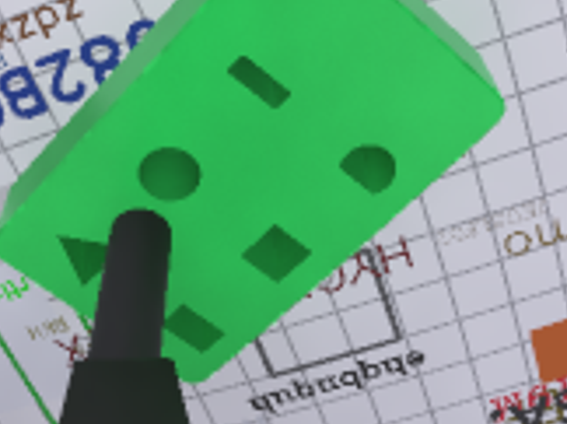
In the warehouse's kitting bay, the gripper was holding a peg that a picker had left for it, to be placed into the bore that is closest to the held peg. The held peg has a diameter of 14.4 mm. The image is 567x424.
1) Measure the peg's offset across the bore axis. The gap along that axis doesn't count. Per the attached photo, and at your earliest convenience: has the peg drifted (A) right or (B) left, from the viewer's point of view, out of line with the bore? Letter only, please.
B
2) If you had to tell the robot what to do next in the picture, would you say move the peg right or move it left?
I'd say move it right.
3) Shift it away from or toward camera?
Toward
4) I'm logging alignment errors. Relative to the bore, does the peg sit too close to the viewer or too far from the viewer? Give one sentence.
It sits too far from the viewer.
